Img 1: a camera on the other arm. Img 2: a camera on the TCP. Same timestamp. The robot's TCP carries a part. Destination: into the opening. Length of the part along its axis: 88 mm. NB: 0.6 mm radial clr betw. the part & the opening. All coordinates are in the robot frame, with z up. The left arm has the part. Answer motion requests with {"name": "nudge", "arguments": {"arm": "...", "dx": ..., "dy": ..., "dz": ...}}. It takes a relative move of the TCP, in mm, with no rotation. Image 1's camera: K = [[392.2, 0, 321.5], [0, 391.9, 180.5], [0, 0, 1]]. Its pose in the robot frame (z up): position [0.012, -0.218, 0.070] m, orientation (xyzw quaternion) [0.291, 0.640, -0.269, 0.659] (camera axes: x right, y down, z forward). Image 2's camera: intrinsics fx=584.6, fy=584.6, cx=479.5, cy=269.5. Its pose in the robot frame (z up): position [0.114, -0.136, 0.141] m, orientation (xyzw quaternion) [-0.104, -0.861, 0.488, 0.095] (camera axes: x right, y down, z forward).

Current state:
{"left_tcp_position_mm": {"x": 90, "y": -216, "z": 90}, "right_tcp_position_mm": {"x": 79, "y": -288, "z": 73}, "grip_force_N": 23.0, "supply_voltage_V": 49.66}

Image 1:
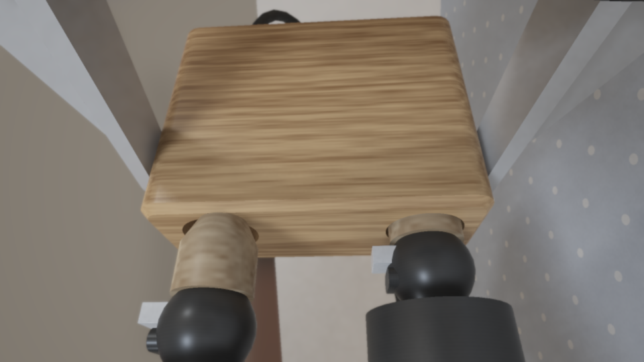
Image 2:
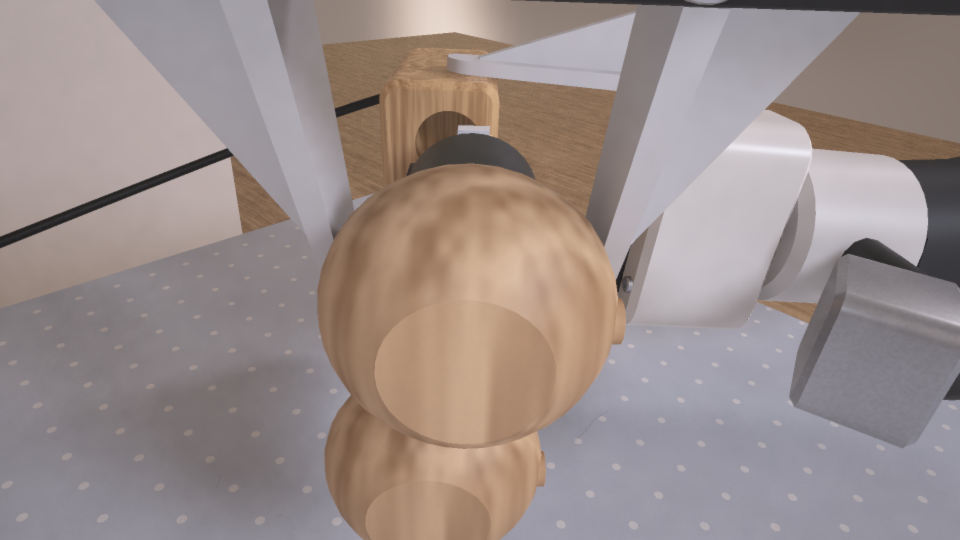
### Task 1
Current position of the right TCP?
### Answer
{"x": 79, "y": -288, "z": 73}
